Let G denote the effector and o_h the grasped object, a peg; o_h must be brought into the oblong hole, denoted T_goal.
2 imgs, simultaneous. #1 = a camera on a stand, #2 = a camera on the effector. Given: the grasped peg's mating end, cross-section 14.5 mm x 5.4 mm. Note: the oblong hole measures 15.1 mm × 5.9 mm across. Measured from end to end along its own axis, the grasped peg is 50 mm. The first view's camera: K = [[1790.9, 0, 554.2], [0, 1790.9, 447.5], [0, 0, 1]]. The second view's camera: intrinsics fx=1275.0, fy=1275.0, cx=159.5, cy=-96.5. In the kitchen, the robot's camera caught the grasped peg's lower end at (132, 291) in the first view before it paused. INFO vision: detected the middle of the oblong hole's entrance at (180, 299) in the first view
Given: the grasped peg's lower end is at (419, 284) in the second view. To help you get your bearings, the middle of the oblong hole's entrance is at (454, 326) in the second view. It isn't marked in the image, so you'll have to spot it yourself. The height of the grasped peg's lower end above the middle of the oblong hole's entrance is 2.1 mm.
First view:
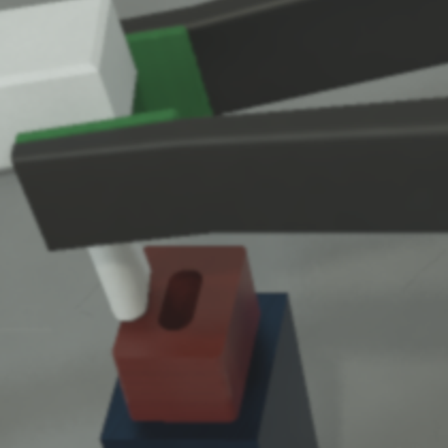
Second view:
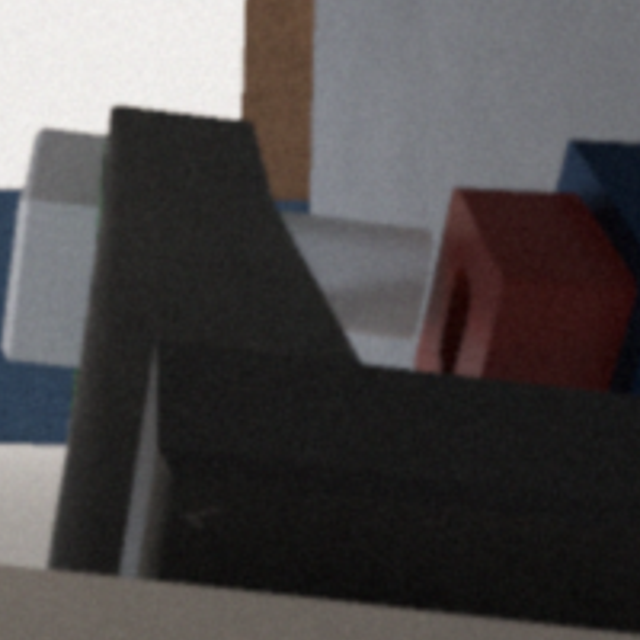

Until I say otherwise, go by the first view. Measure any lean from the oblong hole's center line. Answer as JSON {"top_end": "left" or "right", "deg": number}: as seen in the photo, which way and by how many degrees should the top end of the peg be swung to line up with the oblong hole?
{"top_end": "right", "deg": 4}

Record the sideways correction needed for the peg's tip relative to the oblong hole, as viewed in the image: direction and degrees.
Left, 4°

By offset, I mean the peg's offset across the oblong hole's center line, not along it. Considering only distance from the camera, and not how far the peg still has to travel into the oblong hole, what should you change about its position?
Move it closer to the camera

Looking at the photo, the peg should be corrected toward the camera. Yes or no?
Yes

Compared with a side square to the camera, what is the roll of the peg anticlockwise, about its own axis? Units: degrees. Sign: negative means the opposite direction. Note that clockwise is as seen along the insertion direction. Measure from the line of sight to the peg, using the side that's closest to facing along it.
-17

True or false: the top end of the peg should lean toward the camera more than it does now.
True

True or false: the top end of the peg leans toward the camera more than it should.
False

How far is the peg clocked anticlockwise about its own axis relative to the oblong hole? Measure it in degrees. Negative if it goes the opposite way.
8

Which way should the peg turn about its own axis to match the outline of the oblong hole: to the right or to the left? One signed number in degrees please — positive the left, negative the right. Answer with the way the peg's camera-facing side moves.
8
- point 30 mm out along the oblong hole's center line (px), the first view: (144, 158)
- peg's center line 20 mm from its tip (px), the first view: (95, 196)
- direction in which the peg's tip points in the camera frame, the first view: [0.12, 0.69, 0.71]
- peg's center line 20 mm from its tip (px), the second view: (259, 265)
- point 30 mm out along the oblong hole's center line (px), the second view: (202, 317)
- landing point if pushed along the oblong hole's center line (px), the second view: (435, 285)
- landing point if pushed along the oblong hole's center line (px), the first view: (134, 300)
